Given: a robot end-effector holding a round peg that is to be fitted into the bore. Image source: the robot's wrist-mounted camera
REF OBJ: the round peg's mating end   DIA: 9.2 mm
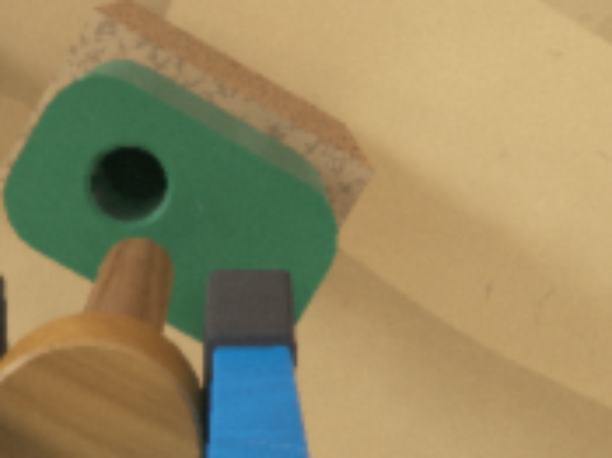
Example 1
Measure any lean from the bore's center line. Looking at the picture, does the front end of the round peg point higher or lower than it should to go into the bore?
higher

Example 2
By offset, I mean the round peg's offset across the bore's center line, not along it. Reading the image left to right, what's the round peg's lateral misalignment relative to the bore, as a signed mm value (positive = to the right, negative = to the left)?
+1 mm

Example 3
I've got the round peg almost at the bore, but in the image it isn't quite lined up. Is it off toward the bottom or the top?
bottom
